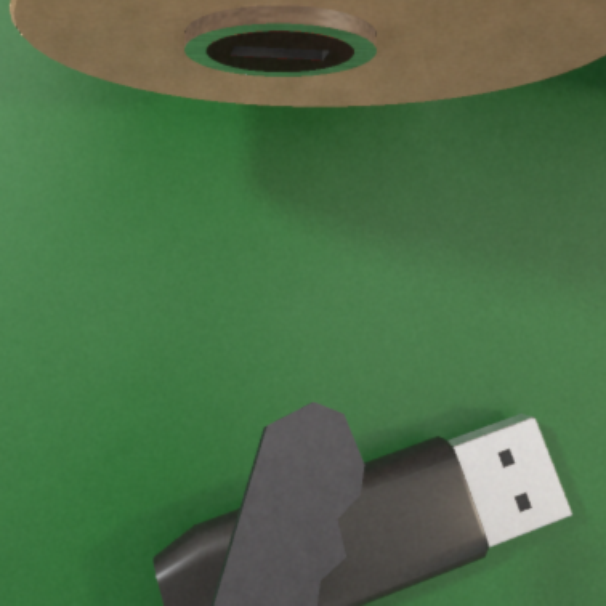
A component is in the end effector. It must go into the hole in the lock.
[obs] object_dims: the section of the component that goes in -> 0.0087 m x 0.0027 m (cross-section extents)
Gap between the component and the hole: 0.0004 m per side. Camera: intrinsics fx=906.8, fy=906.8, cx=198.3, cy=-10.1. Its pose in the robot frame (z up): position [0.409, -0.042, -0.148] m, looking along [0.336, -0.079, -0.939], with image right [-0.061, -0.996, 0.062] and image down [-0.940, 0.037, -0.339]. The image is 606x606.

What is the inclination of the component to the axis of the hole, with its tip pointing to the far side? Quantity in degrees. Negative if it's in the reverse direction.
10.7
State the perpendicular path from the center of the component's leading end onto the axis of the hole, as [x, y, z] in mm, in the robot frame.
[0.3, 3.3, -4.2]
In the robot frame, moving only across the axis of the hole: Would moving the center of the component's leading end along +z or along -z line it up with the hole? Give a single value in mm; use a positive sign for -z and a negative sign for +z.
4.2
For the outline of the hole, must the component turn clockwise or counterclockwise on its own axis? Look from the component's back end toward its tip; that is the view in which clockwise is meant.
clockwise
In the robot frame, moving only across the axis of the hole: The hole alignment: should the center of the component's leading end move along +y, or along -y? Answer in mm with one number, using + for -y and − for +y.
-3.3
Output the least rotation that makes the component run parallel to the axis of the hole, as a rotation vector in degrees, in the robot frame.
[-1, -7, 19]
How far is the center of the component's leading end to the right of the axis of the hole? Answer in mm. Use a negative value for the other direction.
4.0
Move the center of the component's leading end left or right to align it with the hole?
left
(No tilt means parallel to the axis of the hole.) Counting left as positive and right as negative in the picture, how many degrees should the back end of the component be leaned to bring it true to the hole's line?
-17.2°
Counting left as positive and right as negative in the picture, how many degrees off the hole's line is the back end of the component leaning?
17.2°
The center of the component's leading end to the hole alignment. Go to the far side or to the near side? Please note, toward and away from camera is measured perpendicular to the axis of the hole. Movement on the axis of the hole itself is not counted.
far side
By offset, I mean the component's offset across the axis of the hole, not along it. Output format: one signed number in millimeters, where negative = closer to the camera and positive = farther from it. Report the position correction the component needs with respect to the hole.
3.6
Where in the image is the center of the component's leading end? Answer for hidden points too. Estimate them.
(326, 408)
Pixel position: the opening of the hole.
(279, 52)
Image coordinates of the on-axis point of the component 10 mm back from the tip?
(290, 540)
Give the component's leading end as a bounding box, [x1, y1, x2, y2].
[308, 401, 344, 415]
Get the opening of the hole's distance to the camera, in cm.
9.1 cm
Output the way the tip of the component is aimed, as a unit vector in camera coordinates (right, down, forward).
[0.34, -0.82, 0.45]
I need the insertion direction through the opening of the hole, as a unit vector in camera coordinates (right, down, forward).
[0.03, -0.94, 0.34]
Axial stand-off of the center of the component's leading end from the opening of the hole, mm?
31.8 mm
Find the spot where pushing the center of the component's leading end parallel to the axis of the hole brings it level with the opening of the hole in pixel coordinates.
(320, 42)
